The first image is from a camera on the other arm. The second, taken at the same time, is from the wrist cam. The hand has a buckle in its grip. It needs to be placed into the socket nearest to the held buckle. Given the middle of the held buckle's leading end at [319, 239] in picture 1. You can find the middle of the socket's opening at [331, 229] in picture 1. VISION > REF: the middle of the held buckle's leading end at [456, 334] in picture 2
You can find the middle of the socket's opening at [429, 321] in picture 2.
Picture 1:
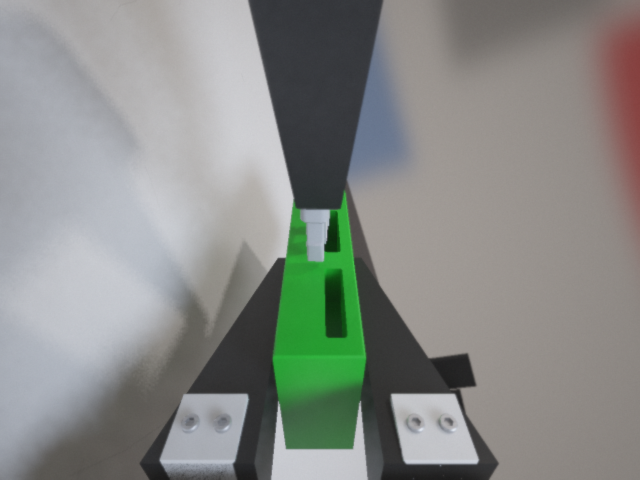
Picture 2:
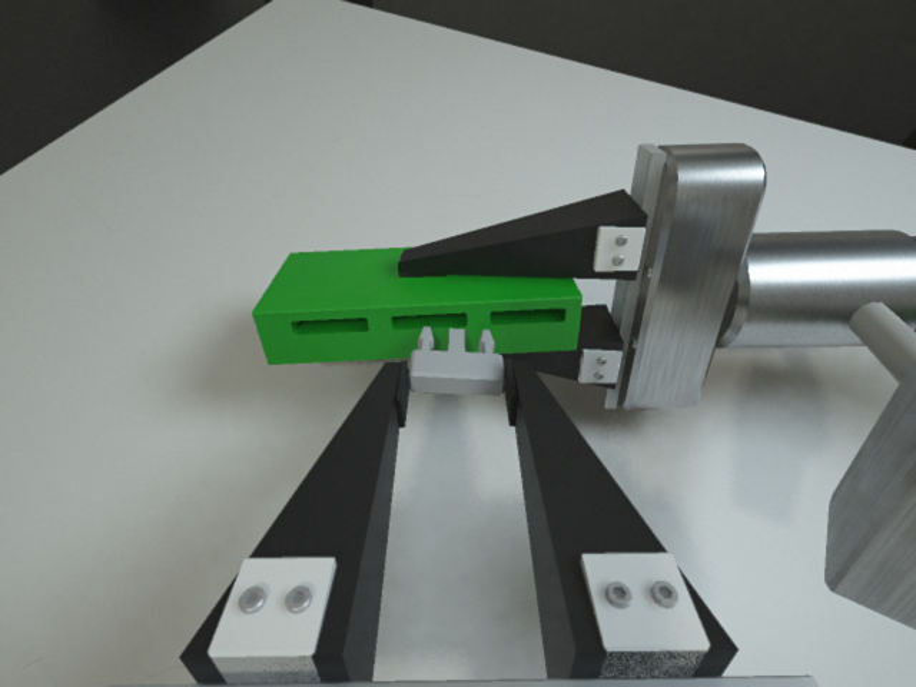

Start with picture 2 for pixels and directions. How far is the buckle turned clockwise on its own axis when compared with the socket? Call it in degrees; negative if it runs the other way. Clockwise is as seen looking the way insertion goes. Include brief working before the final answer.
Across its leading end, its midline runs from [423, 332] to [489, 336]
Matched to the socket, that would run from [423, 335] to [489, 333]
So it's rolled about 6° clockwise
Answer: +6
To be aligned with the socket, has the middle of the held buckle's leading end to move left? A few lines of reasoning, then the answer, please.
Leading end at [456, 334], socket at [429, 321]
Gap along the axis ≈ 2.4 mm
Pushed straight in, it lands at [456, 331]
Its miss has a component of 26.5 px right
Scale that way ≈ 2.53 px/mm
Offset = 26.5 / 2.53 = 10.5 mm
Answer: Yes
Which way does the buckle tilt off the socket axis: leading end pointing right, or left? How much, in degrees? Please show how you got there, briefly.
Leading end at [456, 334]
30 mm back along its center line: [456, 381]
If it were straight, that would be at [459, 381]
The difference has a component of 2.4 px left
At about 2.93 px/mm, that's 2.4 / 2.93 = 0.8 mm
Its tail end leans asin(0.8 / 30) = 2° that way, so its leading end points right
Answer: 2° right
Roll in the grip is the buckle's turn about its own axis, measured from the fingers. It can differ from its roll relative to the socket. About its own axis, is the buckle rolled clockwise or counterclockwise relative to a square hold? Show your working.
Across its leading end, its midline runs from [423, 332] to [489, 336]
Square in the fingers, that would run from [423, 334] to [489, 334]
So it's rolled about 4° clockwise
Answer: Clockwise
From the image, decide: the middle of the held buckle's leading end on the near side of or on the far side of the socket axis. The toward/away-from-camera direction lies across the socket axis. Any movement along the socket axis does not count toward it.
Far side
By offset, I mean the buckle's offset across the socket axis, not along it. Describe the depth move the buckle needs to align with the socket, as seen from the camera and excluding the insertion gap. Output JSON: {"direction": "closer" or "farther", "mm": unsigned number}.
{"direction": "closer", "mm": 4.6}
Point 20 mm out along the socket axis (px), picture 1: [332, 186]
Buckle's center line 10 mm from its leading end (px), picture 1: [319, 217]
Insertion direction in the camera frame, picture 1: [0.00, 0.80, 0.60]
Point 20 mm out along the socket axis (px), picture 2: [428, 350]
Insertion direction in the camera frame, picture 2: [-0.04, -0.55, 0.83]
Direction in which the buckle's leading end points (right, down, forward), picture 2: [-0.01, -0.56, 0.83]
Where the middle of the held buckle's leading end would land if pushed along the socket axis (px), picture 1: [319, 244]
